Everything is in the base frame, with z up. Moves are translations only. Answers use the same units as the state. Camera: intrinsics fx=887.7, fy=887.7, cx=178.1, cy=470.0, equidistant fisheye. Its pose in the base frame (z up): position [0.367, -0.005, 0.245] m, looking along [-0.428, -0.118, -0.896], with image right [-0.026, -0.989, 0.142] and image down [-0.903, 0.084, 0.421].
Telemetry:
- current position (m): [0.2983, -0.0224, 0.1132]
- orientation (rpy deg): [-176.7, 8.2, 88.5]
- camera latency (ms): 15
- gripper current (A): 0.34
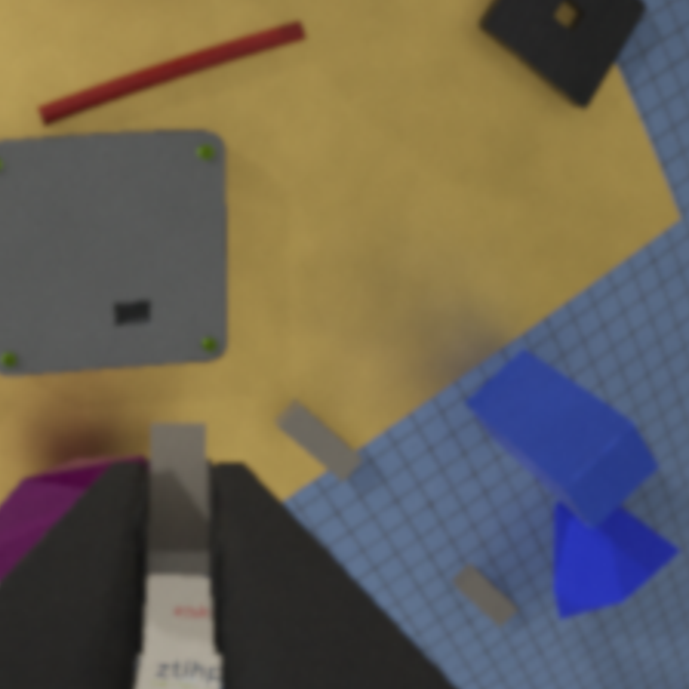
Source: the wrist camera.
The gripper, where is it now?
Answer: [0.2983, -0.0224, 0.1132]
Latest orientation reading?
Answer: [-176.7, 8.2, 88.5]
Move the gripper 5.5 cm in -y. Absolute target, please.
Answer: [0.2983, -0.0774, 0.1132]
